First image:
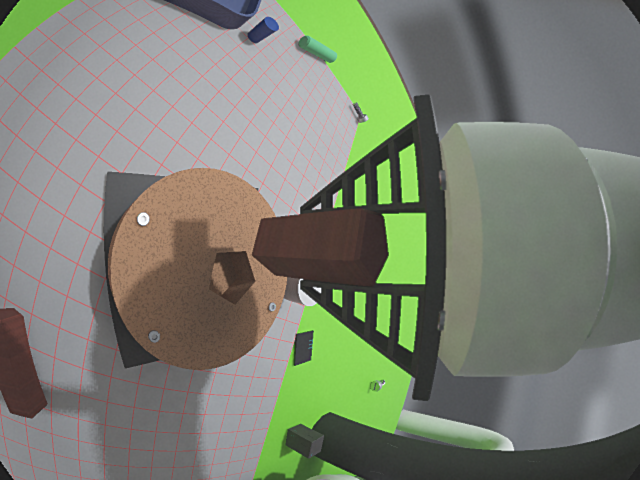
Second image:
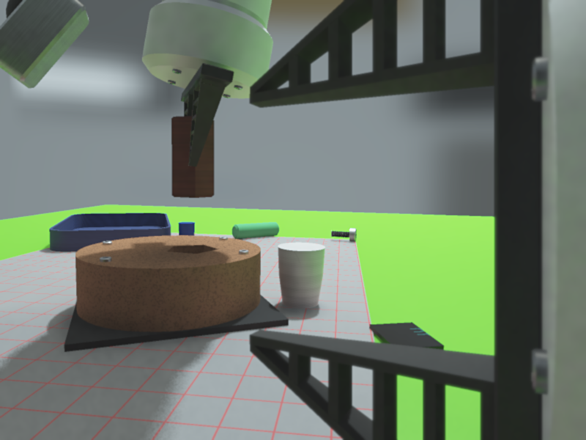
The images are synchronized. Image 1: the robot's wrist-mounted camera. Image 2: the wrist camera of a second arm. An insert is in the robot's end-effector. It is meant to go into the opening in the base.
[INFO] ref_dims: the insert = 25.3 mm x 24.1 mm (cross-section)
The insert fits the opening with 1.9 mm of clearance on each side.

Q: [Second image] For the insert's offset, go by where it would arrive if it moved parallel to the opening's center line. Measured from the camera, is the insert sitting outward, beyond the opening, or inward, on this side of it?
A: Outward
